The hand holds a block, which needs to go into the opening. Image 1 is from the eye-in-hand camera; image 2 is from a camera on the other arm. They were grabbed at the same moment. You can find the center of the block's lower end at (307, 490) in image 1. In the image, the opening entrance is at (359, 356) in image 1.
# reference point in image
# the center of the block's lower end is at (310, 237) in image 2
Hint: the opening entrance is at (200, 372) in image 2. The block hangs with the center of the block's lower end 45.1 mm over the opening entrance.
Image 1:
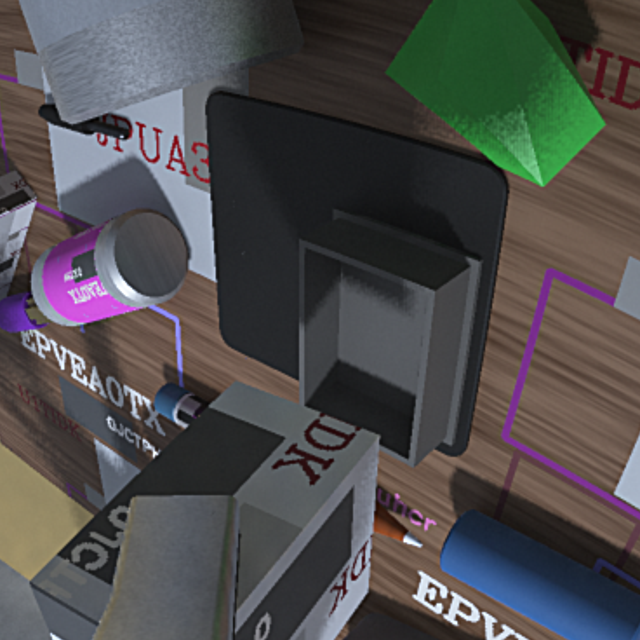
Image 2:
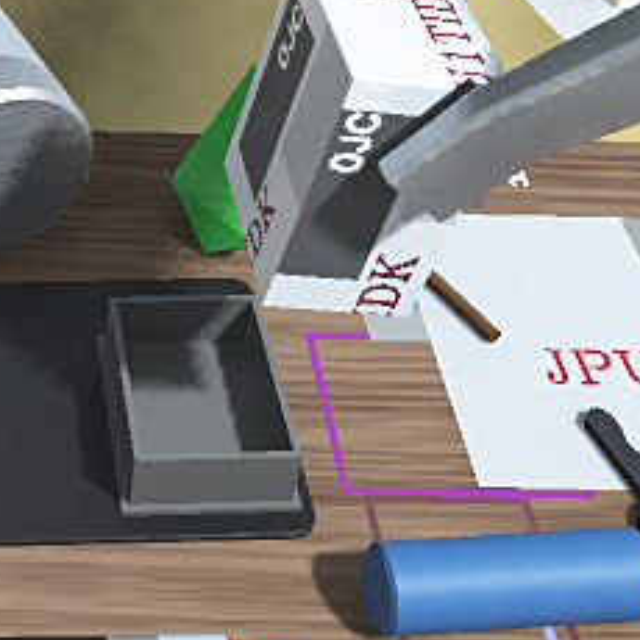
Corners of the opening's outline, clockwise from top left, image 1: (304, 247), (427, 295), (408, 460), (304, 405)
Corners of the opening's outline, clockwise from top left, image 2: (116, 302), (251, 299), (293, 450), (141, 454)
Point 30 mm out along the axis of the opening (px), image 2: (214, 283)
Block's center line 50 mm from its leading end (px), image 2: (385, 56)
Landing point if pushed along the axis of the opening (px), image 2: (280, 374)
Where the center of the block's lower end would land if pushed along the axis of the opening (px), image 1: (424, 391)
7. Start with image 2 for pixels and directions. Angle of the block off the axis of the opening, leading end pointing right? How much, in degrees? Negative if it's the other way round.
-8
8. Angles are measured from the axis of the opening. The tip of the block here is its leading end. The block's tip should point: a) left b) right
b
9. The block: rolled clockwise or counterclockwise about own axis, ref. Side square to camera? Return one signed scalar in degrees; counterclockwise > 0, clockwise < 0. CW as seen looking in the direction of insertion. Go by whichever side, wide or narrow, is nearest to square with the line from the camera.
27
